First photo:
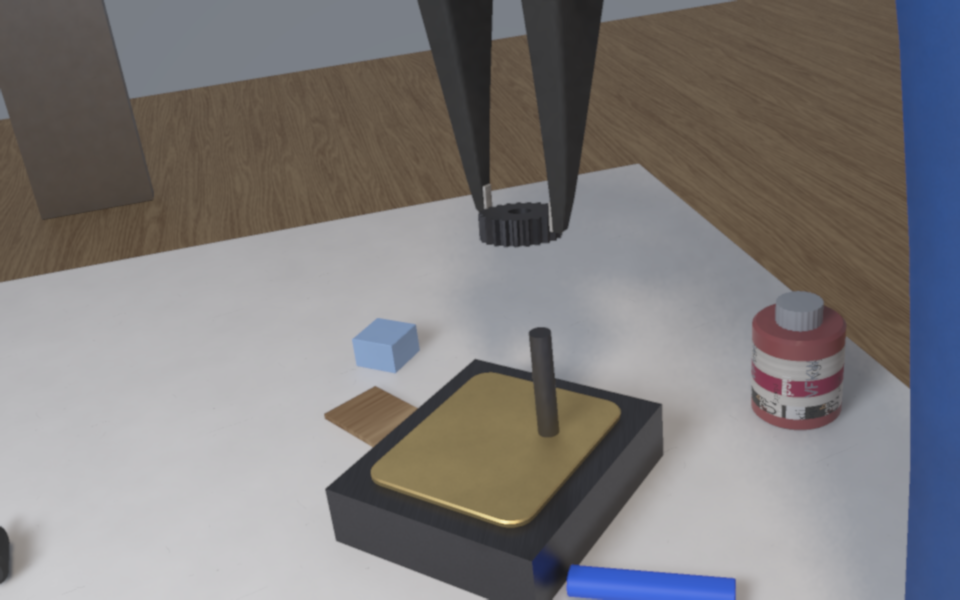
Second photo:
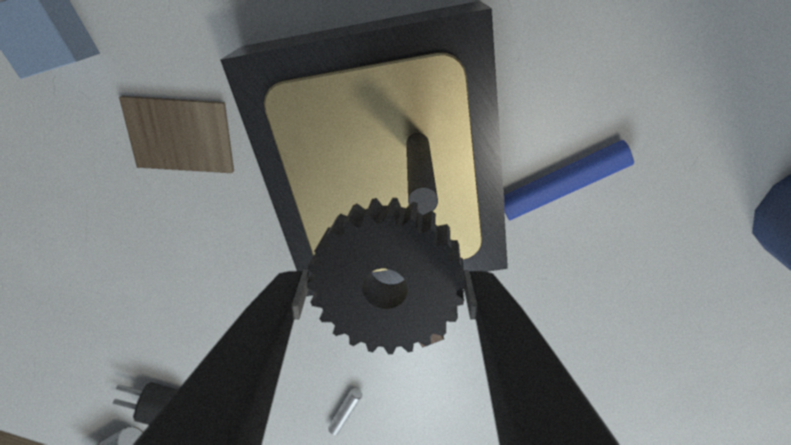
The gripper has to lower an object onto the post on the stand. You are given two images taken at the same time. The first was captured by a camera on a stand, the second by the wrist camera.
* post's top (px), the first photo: (539, 332)
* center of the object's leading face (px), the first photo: (520, 236)
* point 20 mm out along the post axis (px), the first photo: (536, 297)
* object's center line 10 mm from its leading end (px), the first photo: (519, 217)
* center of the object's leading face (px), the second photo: (390, 265)
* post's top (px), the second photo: (423, 201)
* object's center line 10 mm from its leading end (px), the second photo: (386, 283)
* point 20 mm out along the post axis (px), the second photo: (425, 229)
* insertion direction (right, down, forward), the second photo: [0.00, -0.52, 0.85]
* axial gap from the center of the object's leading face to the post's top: 48 mm
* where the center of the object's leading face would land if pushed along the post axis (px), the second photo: (392, 189)
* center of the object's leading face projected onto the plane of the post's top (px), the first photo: (528, 322)
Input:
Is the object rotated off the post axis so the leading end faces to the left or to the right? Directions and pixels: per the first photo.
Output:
left
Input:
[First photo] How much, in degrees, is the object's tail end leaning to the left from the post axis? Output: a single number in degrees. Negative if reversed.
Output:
-2
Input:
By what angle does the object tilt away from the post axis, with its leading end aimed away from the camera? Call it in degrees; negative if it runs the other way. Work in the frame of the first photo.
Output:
-10
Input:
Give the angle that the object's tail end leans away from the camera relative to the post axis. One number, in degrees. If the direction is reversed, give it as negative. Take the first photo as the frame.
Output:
10
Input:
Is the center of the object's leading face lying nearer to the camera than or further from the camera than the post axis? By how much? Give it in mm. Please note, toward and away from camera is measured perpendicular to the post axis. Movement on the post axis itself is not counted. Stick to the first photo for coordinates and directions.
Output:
further, 12 mm
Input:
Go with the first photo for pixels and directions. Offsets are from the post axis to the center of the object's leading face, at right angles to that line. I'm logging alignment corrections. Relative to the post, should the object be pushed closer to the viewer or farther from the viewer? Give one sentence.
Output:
It should be pushed closer to the viewer.
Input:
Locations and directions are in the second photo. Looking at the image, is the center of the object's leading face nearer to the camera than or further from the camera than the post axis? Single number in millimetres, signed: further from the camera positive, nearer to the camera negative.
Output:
-6
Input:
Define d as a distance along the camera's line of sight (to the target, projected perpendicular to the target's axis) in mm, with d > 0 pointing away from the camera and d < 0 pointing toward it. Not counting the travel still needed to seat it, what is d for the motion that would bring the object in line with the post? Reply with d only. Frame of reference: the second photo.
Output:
6
